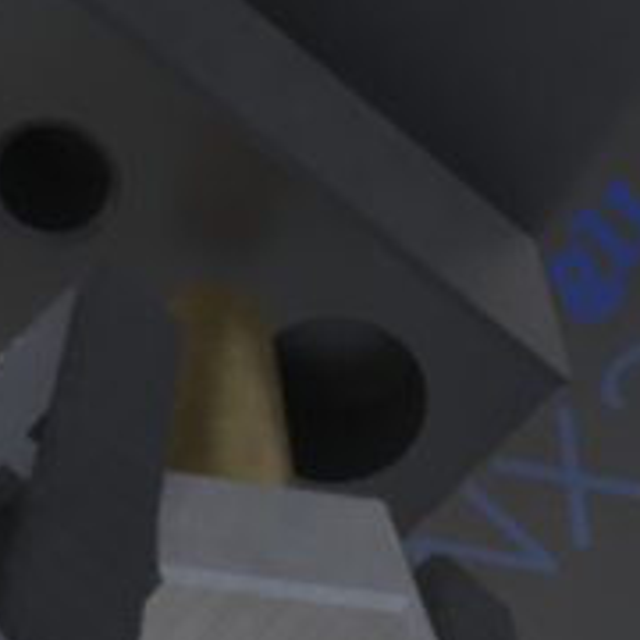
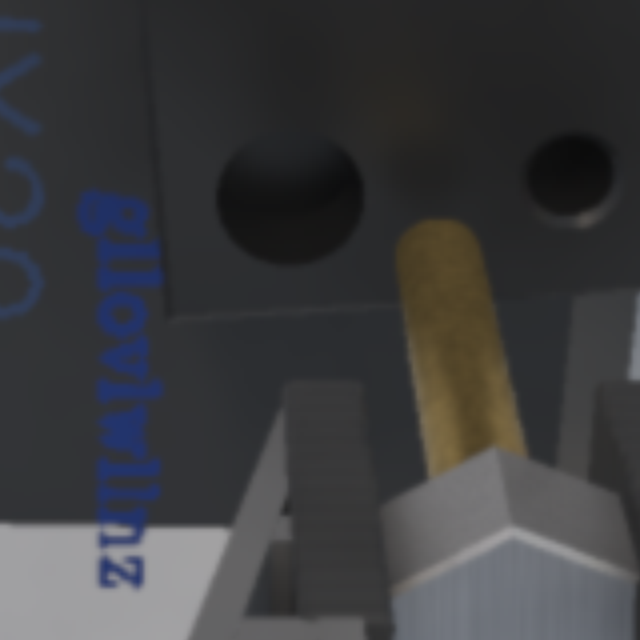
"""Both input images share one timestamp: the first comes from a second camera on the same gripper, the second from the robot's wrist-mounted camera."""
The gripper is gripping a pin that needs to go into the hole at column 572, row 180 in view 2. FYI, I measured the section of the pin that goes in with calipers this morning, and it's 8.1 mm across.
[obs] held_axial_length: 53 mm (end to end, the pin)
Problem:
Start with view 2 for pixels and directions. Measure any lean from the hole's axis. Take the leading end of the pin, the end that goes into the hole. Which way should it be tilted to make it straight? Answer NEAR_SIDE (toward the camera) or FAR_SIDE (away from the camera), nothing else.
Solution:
FAR_SIDE

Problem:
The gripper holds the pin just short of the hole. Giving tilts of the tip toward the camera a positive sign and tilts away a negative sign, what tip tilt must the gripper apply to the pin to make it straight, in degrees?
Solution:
-7°

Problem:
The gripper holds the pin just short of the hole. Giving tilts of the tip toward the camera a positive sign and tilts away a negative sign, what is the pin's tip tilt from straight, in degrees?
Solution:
+7°

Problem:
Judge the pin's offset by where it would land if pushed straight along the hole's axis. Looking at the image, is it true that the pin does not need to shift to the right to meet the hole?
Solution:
No
